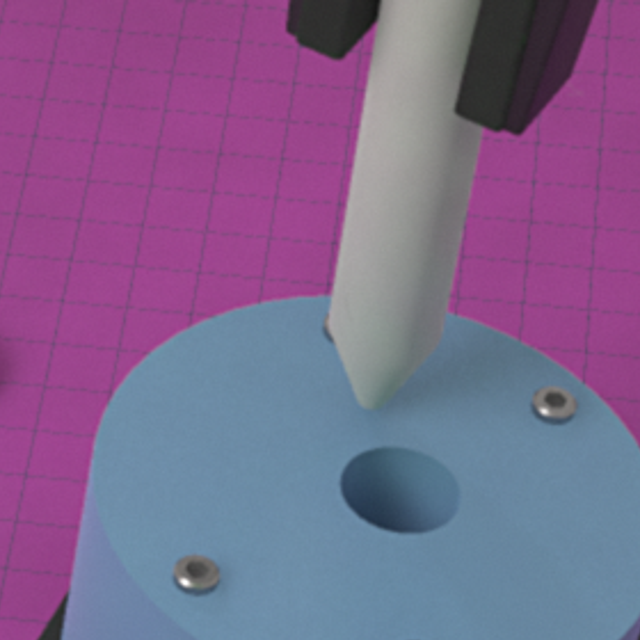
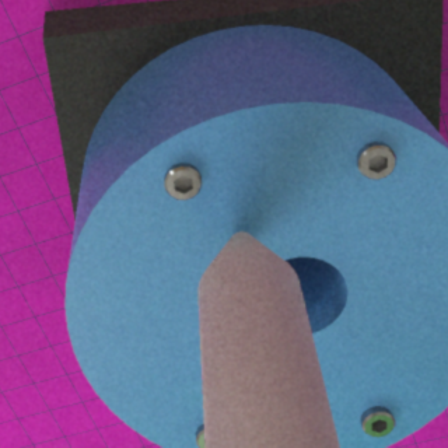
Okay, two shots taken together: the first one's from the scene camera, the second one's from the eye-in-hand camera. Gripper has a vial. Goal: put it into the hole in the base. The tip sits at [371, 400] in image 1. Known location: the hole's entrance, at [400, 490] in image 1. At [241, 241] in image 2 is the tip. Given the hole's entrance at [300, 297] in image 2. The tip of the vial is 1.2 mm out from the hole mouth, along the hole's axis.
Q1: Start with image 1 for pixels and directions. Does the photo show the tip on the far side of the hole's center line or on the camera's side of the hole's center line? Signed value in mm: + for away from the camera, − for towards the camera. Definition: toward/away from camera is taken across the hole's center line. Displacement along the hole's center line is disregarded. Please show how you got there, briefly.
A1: Image 1: tip at [371, 400], hole at [400, 490]
Image 2: tip at [241, 241], hole at [300, 297]
Let g be the gap along the axis, d the offset away from image 1's camera, and s the offset to the right in image 1
s ≈ -6.9 mm
In image 1 it looks 11.2 mm out along the axis: 0.72 g + 0.69 d + 0.01 s = 11.2
In image 2 it looks -11.3 mm out along the axis: 0.61 g - 0.79 d + 0.01 s = -11.3
Solving: g = 1.2 mm, d = 15.1 mm
So: 15.1
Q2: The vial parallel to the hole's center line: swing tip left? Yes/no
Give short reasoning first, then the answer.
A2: Tip at [371, 400]
50 mm back along its center line: [422, 121]
If it were straight, that would be at [439, 123]
The difference has a component of 16.6 px left
At about 7.72 px/mm, that's 16.6 / 7.72 = 2.2 mm
Its back end leans asin(2.2 / 50) = 3° that way, so its tip points right
So: yes
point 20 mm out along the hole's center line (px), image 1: [427, 385]
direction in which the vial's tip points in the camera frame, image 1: [-0.02, 0.64, 0.77]
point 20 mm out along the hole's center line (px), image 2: [324, 375]
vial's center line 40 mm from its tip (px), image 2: [267, 421]
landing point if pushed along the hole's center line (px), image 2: [240, 237]
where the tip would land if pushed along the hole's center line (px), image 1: [370, 406]
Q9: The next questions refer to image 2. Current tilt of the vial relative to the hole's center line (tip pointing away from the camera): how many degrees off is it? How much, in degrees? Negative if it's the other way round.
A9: 0
